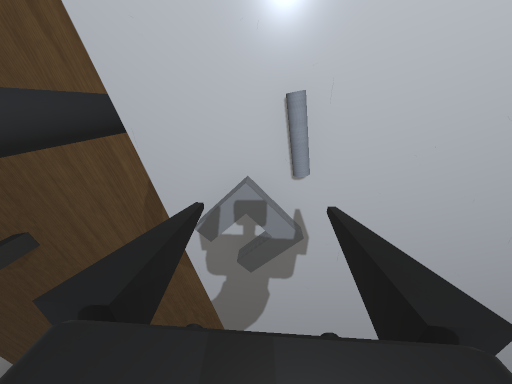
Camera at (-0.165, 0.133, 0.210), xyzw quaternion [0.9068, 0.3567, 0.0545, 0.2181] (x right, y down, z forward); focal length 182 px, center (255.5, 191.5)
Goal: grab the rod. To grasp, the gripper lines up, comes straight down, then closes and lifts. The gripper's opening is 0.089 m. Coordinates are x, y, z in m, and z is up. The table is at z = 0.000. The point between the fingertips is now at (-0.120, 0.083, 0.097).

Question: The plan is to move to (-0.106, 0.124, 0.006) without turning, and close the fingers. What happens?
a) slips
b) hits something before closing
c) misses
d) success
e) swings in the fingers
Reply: d

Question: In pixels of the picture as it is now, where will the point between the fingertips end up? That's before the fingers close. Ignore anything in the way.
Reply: (300, 150)

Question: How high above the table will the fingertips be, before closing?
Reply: 0.006 m

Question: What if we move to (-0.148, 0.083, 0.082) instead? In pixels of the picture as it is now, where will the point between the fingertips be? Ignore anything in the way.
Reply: (238, 174)

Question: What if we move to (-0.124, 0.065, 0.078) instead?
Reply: (246, 206)

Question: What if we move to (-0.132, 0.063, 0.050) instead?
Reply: (242, 187)

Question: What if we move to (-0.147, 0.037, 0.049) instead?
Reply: (215, 195)
